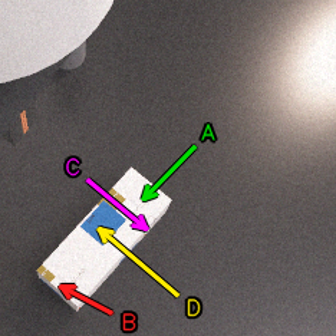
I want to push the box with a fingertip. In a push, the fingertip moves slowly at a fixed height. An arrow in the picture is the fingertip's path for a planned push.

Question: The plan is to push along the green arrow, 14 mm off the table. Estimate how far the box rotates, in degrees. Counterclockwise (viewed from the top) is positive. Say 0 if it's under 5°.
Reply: 0
